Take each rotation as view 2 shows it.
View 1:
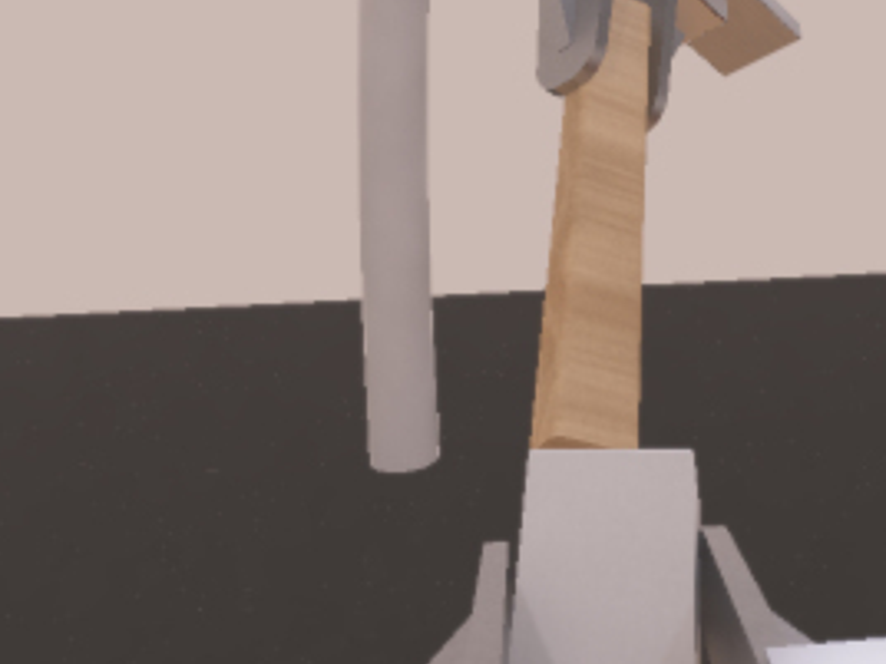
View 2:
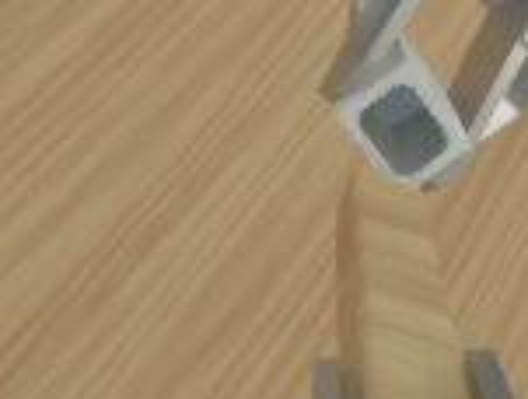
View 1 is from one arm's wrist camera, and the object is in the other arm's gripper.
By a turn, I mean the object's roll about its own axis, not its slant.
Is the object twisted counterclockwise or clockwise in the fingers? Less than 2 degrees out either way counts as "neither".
Clockwise
